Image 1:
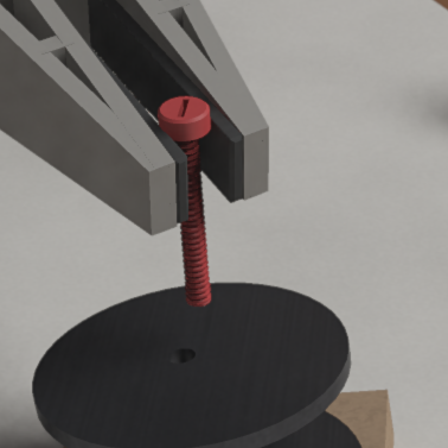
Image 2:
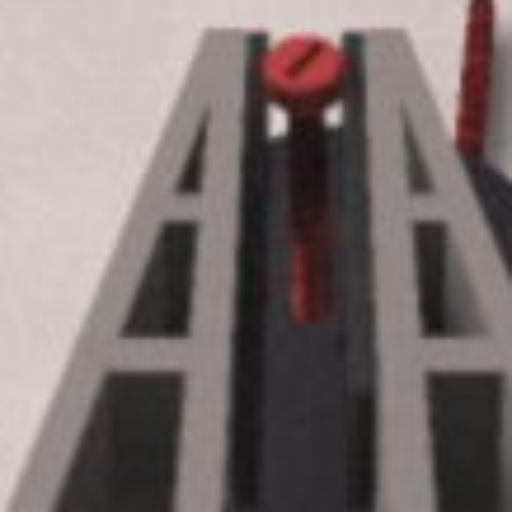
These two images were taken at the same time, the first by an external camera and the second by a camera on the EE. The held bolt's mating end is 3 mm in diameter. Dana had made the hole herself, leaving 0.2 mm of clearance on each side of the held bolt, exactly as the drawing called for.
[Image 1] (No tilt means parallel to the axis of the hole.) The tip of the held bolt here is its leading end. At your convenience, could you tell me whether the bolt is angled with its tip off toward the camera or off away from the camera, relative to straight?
Away
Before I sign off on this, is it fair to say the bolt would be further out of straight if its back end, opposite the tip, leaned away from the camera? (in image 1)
No
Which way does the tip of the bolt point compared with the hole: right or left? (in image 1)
Left
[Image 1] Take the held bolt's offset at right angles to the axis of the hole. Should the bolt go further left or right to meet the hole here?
left
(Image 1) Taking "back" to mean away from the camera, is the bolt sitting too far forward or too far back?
too far back
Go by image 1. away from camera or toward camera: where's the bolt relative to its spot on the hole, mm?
away from camera, 1.8 mm
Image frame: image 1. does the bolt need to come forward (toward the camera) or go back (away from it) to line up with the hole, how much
forward, 1.8 mm
